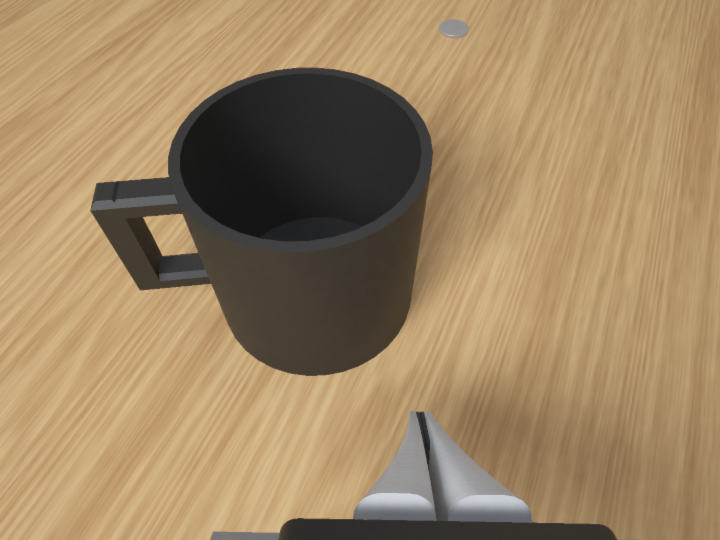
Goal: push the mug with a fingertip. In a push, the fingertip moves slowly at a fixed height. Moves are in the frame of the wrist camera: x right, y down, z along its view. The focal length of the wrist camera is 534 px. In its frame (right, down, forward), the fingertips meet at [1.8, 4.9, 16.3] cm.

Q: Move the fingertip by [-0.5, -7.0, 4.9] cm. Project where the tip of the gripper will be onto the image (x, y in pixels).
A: [392, 216]

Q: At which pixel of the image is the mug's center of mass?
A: [296, 242]

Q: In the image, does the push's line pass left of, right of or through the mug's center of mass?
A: Right of it

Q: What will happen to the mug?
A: It slides, and turns counterclockwise by about 35° (seen from above).
